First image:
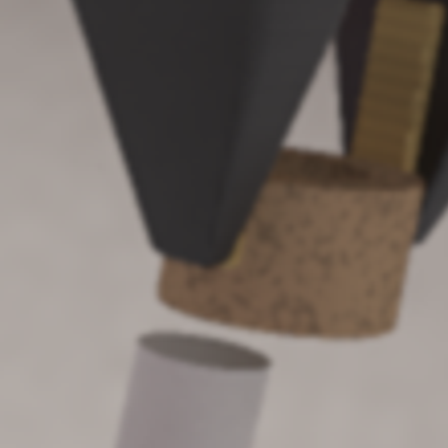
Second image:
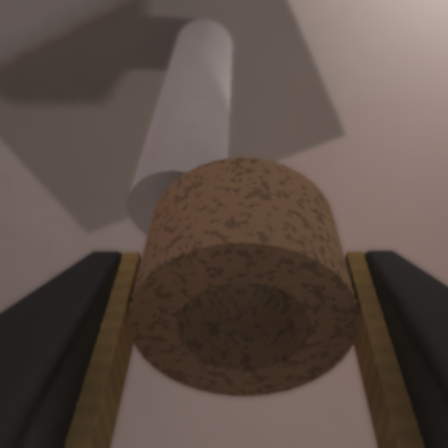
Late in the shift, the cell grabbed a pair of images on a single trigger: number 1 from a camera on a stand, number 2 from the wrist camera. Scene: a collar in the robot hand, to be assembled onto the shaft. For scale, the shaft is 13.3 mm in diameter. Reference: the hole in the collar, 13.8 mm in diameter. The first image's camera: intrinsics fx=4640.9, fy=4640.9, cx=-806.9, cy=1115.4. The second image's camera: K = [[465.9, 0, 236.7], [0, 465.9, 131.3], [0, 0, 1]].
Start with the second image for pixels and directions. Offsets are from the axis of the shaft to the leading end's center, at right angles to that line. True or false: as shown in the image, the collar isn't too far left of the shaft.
True

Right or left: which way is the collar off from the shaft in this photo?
It's off to the right.

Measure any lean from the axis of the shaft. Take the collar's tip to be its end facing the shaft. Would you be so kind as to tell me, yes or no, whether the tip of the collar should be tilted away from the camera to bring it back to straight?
No
